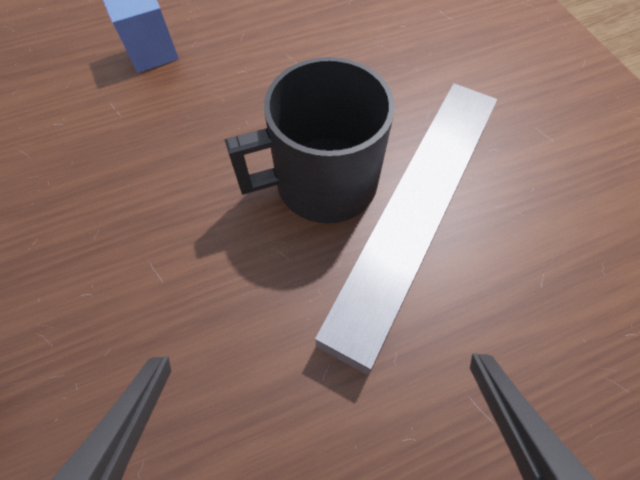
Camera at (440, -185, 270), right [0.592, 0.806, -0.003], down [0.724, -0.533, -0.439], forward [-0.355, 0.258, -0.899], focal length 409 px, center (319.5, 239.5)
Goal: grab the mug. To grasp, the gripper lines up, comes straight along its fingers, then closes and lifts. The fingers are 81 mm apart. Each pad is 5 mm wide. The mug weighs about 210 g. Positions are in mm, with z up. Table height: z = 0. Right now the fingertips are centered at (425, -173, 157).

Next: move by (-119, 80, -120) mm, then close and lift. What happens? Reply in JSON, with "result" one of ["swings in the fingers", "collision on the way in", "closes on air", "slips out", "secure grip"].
{"result": "collision on the way in"}

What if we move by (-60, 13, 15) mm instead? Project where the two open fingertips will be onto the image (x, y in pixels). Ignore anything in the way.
(99, 162) and (371, 160)

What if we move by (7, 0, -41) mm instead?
(218, 399) and (447, 397)
